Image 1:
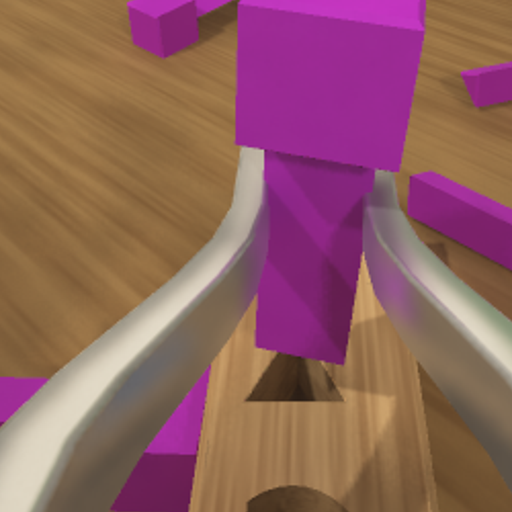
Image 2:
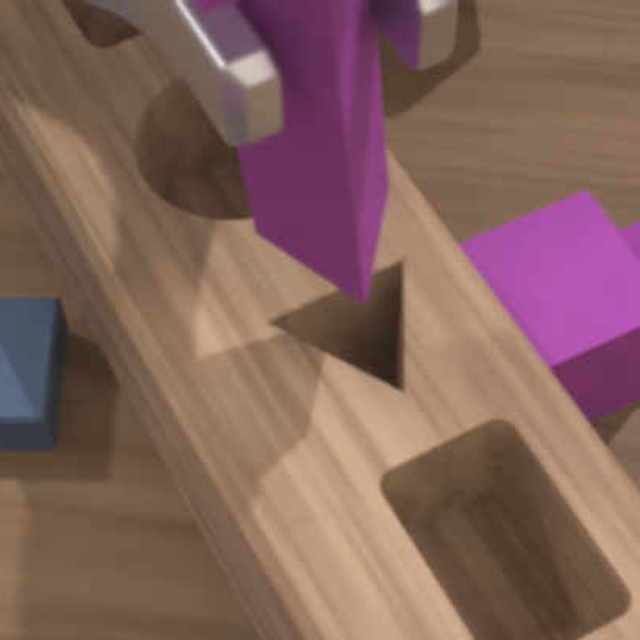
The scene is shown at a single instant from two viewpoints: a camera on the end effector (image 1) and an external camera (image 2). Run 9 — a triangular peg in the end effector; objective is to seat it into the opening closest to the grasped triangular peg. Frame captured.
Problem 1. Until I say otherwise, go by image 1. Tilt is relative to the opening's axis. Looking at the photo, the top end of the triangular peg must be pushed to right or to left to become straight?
left
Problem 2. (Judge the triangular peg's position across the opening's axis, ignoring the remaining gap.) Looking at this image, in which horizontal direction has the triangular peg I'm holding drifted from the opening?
To the right.
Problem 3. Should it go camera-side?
No.
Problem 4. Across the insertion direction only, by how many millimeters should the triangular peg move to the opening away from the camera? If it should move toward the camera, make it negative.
+2 mm
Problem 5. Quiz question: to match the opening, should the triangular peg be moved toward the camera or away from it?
Away from it
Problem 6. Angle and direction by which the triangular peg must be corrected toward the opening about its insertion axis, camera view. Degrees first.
9.2° counterclockwise
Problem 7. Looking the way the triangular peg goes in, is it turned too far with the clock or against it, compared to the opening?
With it
